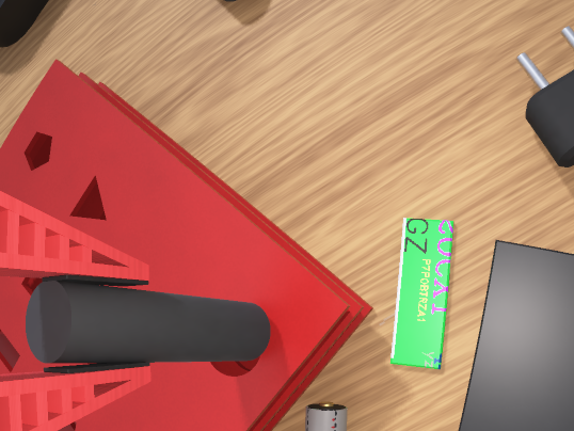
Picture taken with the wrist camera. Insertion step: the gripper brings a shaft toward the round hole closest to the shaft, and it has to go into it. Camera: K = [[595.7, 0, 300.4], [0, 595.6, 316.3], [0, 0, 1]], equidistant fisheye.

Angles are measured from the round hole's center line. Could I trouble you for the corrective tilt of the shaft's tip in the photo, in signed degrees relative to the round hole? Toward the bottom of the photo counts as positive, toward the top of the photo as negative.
-3°
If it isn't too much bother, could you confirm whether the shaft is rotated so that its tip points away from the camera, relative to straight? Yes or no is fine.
No
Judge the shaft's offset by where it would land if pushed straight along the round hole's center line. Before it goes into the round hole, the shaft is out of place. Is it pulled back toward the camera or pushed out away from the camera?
Pulled back
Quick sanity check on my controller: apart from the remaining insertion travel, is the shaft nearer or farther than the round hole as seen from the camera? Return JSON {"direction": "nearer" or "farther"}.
{"direction": "nearer"}
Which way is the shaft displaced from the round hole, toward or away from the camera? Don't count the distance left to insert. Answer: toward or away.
toward
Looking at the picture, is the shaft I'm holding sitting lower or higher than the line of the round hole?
higher
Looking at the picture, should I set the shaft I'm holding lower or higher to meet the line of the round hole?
lower
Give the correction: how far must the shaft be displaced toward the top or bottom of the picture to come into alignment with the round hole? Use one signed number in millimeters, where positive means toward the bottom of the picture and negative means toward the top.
+3.9 mm
